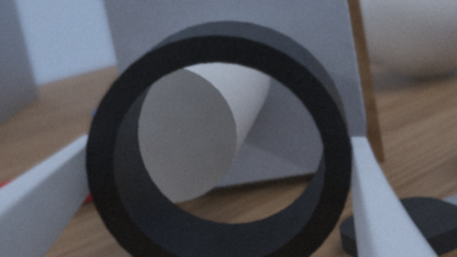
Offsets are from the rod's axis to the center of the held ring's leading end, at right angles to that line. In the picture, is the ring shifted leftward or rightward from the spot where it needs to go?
It's shifted rightward.

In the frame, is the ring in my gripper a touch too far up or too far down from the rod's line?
up

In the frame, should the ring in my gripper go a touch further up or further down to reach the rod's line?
down

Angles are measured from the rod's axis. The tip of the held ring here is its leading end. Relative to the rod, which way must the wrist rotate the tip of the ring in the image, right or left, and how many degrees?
Right, 3 degrees

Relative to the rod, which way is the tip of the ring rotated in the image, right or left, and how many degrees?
Left, 3 degrees
